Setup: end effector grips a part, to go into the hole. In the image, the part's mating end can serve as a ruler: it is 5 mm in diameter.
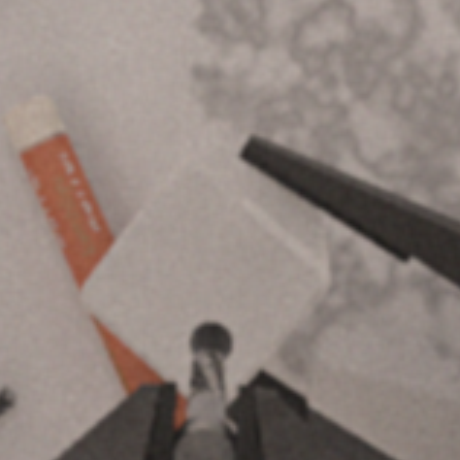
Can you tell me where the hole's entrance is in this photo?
[211, 343]
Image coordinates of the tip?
[208, 366]
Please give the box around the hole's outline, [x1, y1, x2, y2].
[189, 321, 233, 365]
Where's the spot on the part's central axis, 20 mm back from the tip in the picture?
[206, 412]
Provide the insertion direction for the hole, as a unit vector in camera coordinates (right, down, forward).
[0.07, 0.01, 1.00]
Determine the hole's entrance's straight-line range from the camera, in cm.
18.9 cm
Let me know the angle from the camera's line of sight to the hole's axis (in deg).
16
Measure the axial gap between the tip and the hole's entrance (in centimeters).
0.90
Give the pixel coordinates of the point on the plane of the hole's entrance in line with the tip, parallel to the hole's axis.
[212, 349]
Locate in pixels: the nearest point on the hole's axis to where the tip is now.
[207, 360]
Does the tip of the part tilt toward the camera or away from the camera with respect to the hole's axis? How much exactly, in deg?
1° away
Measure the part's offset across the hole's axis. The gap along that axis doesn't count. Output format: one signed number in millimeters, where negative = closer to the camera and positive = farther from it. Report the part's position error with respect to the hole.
0.8
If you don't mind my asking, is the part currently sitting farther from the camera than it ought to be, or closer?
farther
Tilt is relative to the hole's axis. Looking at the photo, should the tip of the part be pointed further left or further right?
It should be pointed further right.
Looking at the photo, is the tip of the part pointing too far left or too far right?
It's pointing too far left.
